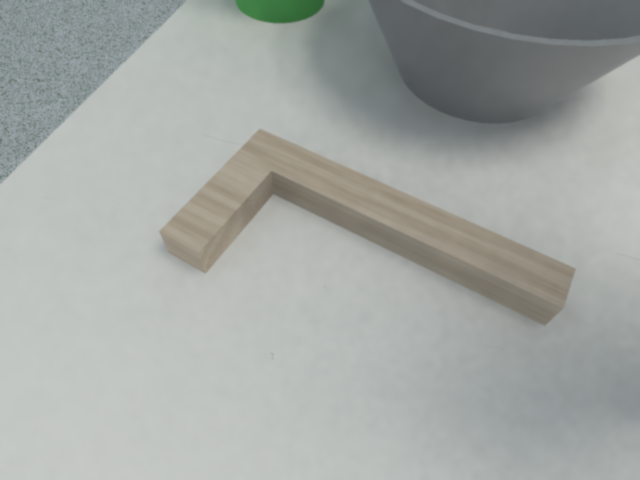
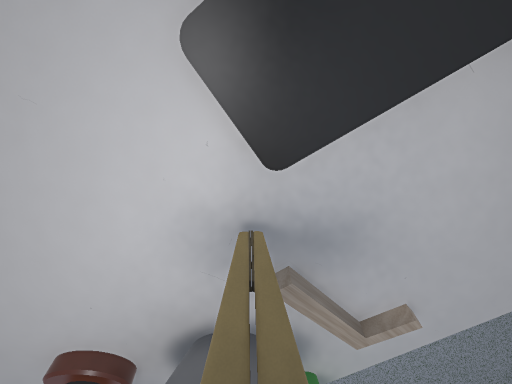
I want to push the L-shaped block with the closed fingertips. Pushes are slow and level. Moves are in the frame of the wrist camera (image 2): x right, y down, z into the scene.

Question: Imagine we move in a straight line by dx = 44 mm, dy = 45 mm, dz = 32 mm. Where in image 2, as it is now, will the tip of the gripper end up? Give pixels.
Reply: (307, 285)

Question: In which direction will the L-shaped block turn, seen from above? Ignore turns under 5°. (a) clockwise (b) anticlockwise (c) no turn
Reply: c
